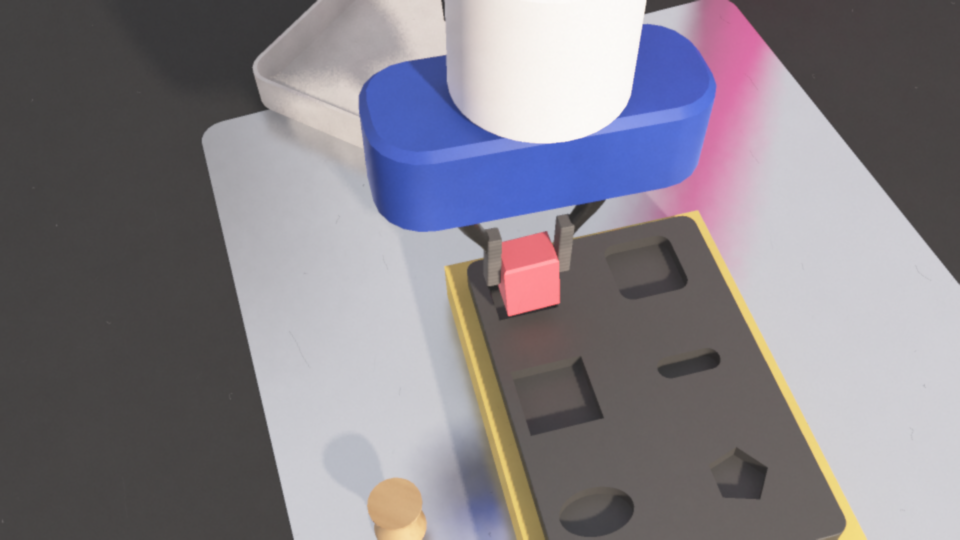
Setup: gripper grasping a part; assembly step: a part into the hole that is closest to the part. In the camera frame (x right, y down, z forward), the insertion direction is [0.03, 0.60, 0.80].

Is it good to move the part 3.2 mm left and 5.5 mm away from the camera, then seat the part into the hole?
No. Tilt the part's rear end 2° right, pivoting on its bottom. Then make that move, and slide it straight in.
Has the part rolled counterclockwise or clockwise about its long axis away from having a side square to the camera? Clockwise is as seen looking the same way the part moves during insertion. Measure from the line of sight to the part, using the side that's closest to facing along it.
counterclockwise
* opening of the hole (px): (522, 294)
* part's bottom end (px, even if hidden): (528, 295)
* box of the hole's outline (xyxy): [488, 271, 557, 319]
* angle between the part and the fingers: 5°
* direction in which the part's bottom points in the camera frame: [0.08, 0.59, 0.80]
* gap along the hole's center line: 7.0 mm
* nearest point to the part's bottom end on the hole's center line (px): (522, 286)
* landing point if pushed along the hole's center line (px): (528, 304)
